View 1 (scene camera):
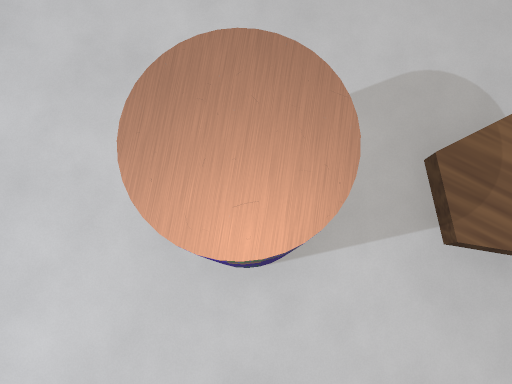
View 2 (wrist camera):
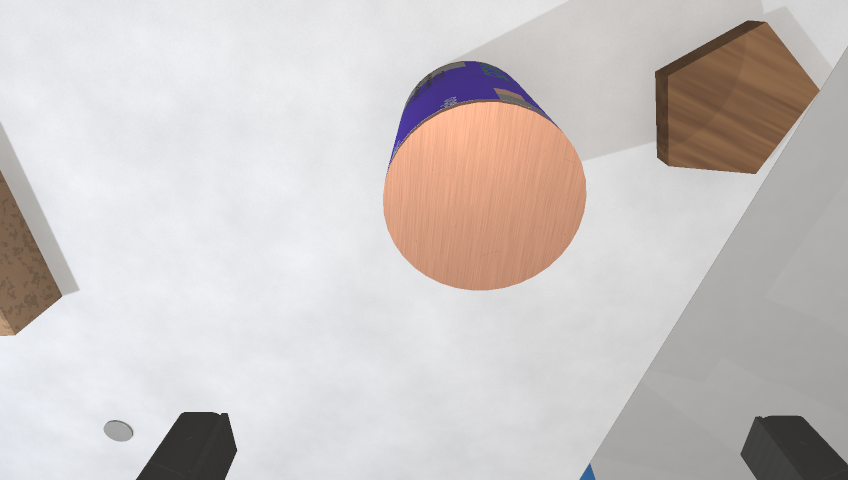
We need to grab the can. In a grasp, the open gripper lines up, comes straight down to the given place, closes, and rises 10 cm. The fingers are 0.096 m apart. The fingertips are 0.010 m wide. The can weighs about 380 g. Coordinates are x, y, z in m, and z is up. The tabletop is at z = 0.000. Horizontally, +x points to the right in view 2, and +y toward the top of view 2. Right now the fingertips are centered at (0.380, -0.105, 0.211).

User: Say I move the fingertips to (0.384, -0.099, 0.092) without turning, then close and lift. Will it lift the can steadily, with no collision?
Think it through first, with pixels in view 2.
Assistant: Open fingertips: (348, 182) and (590, 182)
Their height above the table: 0.092 m
Way in: clear.
The fingers overlap it by 0.018 m from their tips.
Width at the pads: 0.073 m
Once gripped, the pads press on it head-on.
Weight: about 380 g
Center of mass: (473, 159), 0.003 m horizontally from the middle of where it's gripped
The pads can hold that.
Answer: Yes.
